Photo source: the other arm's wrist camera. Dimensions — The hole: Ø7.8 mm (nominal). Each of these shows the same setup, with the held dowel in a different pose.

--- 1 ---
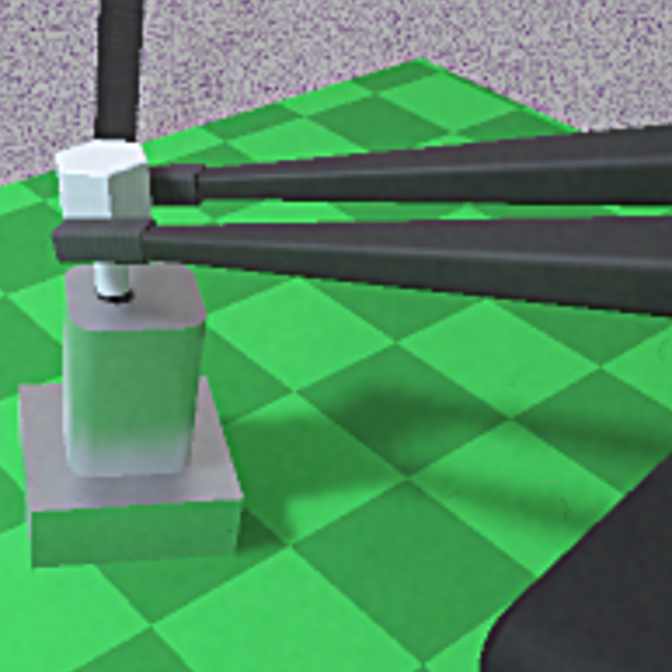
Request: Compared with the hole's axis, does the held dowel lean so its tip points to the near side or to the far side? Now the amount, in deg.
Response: 7° to the near side
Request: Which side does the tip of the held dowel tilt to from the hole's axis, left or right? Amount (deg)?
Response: 8° right
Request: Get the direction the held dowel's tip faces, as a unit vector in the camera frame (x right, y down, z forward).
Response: [0.08, 0.84, 0.53]

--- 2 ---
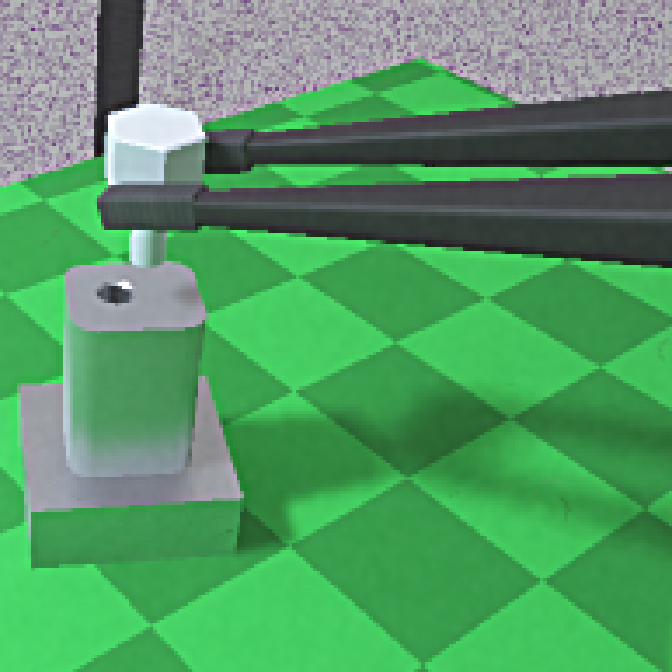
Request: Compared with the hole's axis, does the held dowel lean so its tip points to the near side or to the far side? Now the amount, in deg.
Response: 0°
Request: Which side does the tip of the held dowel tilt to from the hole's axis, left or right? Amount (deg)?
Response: 0°
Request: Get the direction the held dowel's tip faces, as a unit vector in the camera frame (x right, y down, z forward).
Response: [-0.04, 0.78, 0.63]

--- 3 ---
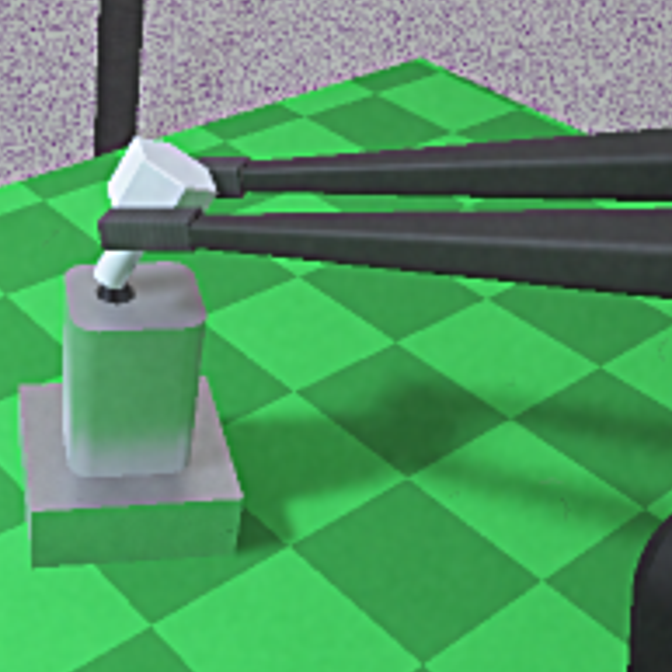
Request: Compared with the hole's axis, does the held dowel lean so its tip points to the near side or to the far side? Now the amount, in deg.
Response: 6° to the near side
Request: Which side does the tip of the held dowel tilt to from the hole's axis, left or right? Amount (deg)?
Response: 25° left
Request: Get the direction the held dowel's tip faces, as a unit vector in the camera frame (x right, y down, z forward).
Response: [-0.47, 0.73, 0.49]

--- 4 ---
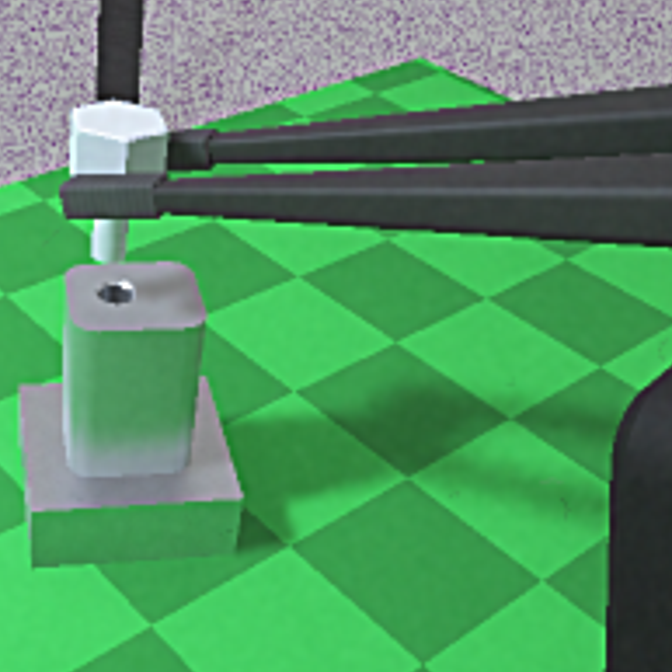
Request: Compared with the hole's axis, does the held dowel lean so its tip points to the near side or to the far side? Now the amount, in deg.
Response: 4° to the near side
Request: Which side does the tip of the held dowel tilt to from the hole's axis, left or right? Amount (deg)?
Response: 2° left
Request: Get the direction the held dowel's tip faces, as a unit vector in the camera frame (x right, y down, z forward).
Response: [-0.08, 0.81, 0.58]
